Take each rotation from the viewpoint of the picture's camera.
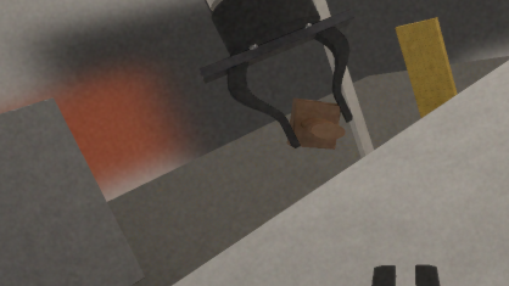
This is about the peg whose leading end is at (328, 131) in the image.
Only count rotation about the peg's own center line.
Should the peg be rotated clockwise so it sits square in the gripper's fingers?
no
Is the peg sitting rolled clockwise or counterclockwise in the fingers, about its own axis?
clockwise
